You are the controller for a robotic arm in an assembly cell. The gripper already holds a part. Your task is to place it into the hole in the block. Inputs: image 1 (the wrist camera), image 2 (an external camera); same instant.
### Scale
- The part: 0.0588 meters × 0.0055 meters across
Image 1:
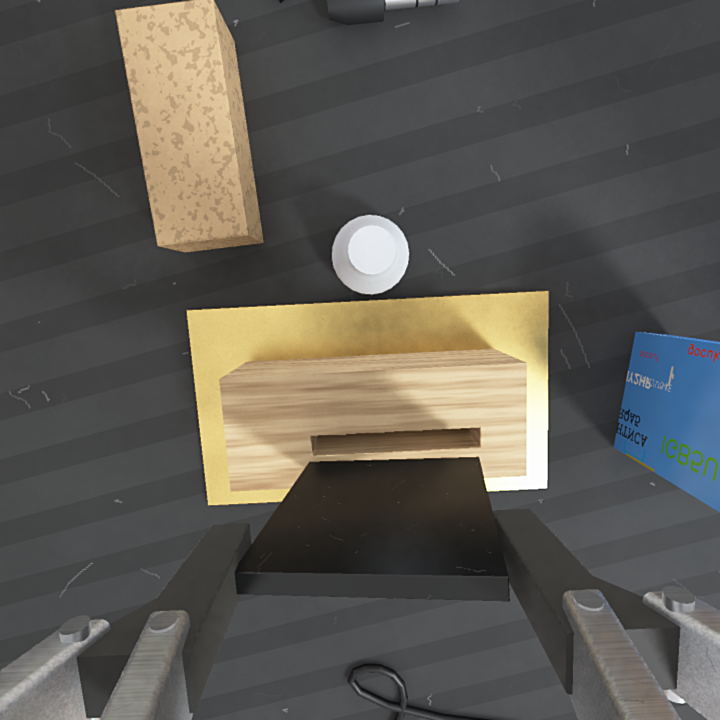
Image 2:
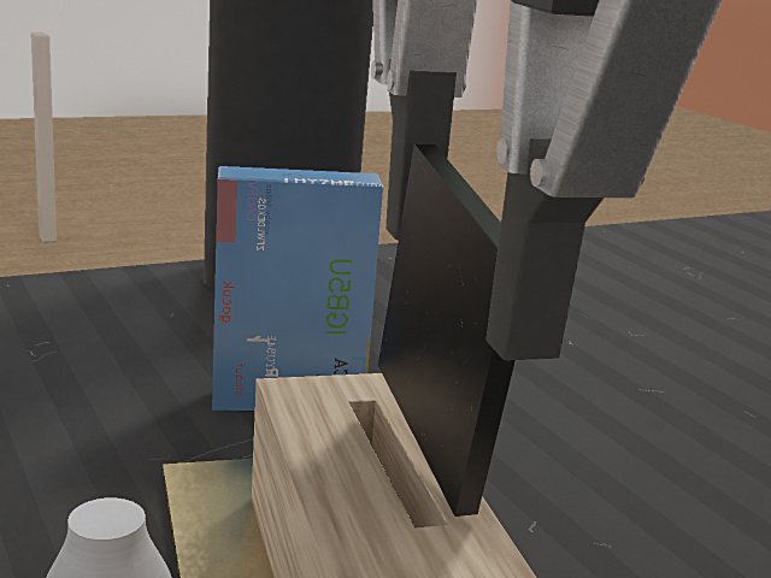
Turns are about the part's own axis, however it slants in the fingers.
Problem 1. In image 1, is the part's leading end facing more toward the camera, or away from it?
away
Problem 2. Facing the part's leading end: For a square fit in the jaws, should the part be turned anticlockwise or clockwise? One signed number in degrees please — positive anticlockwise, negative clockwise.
2
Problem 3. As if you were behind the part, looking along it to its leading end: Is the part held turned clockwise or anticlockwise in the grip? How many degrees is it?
2 degrees anticlockwise
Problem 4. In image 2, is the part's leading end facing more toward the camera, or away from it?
away
